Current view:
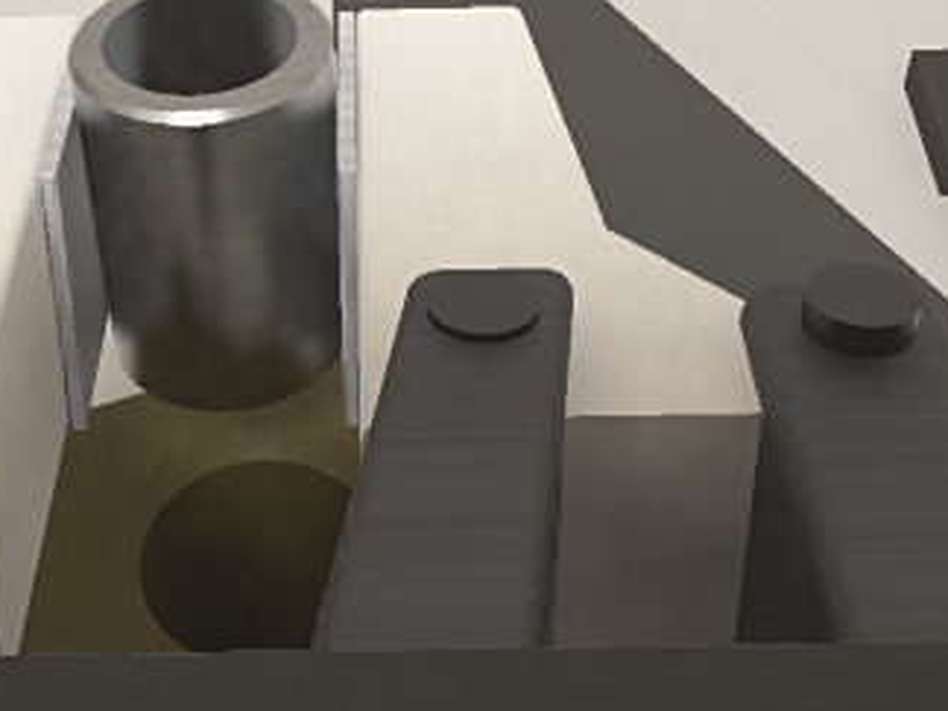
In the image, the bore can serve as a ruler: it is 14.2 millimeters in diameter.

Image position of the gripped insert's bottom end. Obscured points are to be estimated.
(231, 326)
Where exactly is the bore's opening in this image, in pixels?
(259, 544)
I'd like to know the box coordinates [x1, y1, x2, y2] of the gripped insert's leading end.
[114, 249, 348, 411]
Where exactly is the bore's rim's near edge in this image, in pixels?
(271, 652)
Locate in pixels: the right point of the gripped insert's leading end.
(348, 313)
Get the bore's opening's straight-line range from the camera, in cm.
10.5 cm
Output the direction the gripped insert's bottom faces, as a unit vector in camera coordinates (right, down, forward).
[0.05, 0.79, 0.61]
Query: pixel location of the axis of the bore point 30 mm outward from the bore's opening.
(222, 164)
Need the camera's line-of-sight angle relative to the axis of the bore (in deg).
34.9
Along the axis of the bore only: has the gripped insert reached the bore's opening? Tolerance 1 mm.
no
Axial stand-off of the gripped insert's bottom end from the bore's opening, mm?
7.3 mm
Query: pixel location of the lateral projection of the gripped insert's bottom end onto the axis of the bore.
(252, 465)
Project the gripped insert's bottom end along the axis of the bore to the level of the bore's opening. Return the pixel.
(239, 405)
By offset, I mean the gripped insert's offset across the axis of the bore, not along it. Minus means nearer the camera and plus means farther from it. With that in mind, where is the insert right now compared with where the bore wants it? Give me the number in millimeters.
+10.2 mm
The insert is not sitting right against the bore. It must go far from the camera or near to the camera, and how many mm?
Near to the camera, by 10.2 mm.
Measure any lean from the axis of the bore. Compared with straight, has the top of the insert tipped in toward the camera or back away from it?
It has tipped 5.5 degrees back away from the camera.
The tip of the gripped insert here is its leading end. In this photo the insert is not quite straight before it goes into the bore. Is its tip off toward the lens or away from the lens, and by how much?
Toward the lens, 5.5°
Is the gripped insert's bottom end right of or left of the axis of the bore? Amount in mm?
0.4 mm left
